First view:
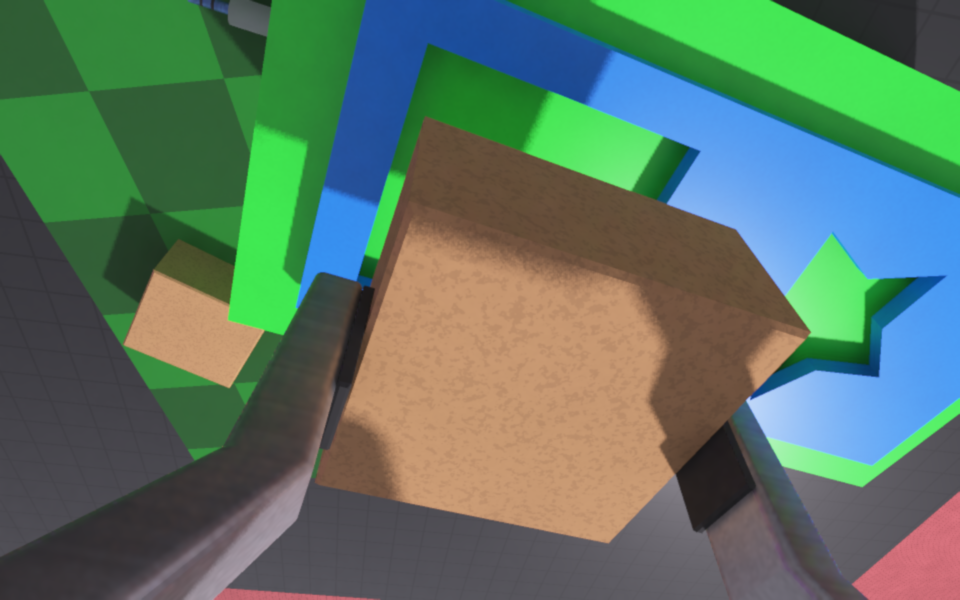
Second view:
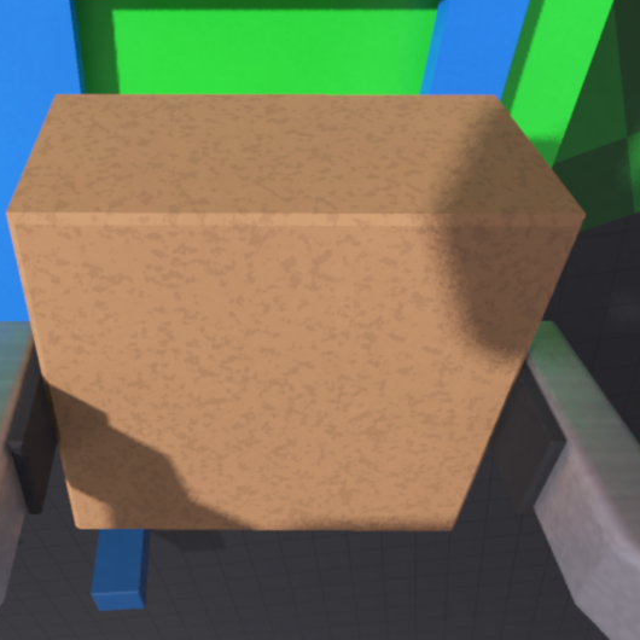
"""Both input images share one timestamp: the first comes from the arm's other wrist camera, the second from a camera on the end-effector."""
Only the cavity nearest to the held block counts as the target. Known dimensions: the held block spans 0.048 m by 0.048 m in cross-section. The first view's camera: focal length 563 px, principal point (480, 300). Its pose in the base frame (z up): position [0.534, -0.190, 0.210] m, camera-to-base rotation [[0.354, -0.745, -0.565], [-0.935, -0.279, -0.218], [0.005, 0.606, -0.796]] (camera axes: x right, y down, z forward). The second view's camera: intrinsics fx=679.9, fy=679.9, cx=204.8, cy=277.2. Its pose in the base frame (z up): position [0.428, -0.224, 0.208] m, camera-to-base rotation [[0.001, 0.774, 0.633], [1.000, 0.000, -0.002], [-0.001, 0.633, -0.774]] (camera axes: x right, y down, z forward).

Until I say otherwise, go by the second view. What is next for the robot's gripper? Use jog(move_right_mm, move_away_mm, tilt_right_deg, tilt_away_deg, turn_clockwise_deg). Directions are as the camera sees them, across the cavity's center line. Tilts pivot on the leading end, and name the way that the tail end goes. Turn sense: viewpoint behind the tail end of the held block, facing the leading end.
jog(-0.1, -0.3, 0, 0, 0)
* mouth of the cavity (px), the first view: (513, 224)
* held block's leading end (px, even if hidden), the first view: (522, 302)
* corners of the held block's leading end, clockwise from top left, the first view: (429, 121), (727, 229), (584, 423), (349, 363)
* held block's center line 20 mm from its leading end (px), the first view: (532, 392)
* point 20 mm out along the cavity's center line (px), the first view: (519, 282)
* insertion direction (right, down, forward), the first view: [-0.01, -0.61, 0.80]
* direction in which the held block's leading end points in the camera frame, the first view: [-0.01, -0.61, 0.79]
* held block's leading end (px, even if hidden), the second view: (263, 263)
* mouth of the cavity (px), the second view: (251, 162)
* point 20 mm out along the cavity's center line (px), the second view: (259, 234)
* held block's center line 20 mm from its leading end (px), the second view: (273, 375)
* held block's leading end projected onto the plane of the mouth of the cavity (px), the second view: (252, 164)
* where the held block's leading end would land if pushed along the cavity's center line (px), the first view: (513, 223)
